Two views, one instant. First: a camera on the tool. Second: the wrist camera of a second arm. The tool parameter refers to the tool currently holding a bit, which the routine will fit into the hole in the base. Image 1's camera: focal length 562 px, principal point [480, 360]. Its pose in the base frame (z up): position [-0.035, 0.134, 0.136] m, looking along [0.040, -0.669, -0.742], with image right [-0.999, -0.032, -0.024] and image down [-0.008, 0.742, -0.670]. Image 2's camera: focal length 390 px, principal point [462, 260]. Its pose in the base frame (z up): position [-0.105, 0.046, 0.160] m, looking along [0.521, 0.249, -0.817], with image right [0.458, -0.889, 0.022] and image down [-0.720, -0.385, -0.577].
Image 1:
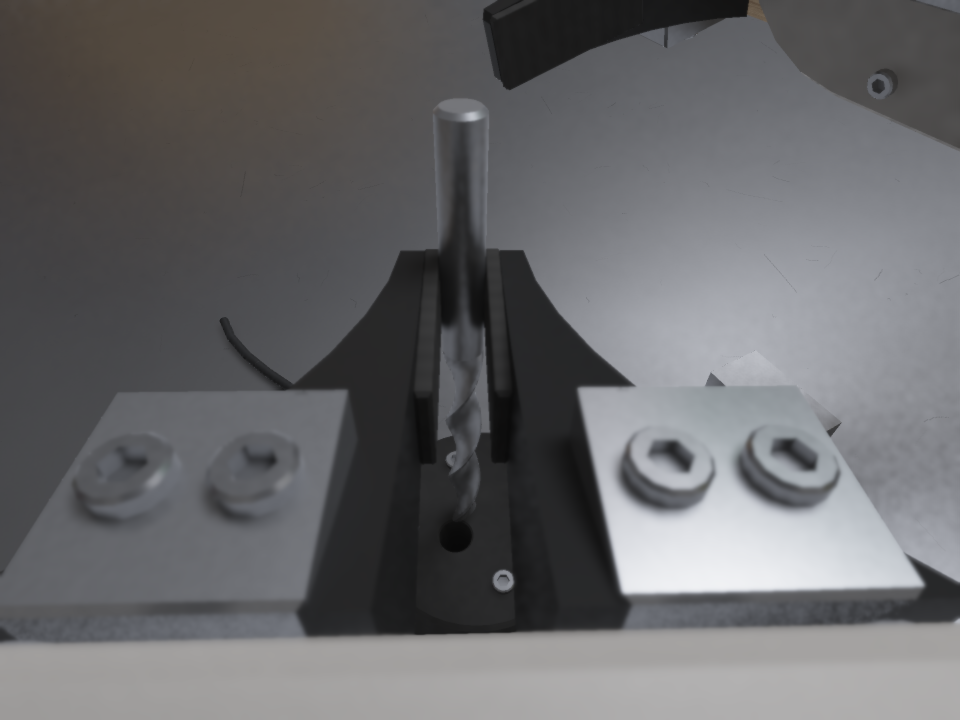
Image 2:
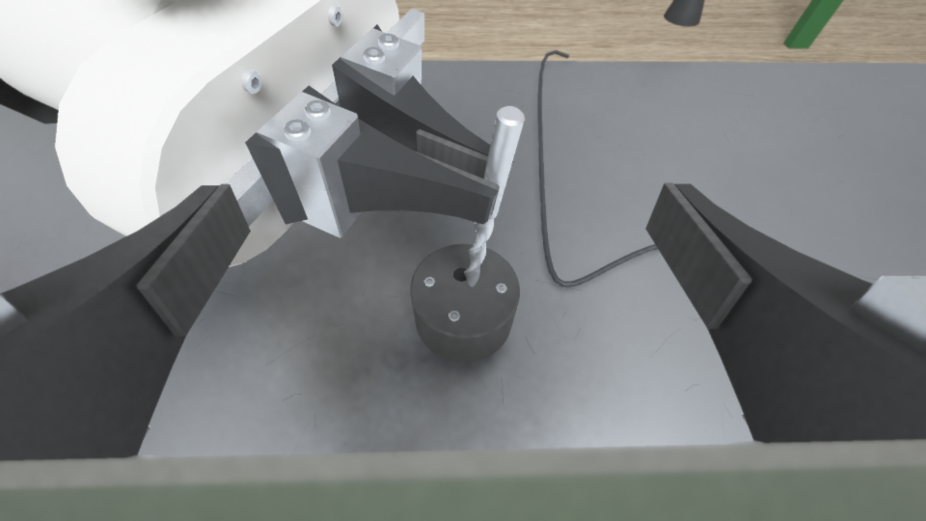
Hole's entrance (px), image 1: [455, 535]
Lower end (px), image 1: [464, 511]
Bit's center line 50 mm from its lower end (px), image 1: [462, 323]
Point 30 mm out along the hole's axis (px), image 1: [445, 456]
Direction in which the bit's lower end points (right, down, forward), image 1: [-0.01, 0.74, 0.67]
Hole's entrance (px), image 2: [461, 273]
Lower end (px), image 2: [470, 280]
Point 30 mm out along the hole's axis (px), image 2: [462, 226]
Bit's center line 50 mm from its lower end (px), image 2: [489, 201]
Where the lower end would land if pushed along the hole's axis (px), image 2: [470, 281]
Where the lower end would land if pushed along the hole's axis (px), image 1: [464, 514]
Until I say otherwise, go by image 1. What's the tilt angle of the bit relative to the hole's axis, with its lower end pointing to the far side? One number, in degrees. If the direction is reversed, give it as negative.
-6
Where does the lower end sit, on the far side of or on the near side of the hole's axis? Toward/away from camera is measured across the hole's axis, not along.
Far side
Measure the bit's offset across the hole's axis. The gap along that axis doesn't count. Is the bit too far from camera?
Yes
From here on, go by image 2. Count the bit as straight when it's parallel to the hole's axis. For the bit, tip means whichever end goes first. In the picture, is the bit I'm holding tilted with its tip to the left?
Yes
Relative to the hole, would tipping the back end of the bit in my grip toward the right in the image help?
No
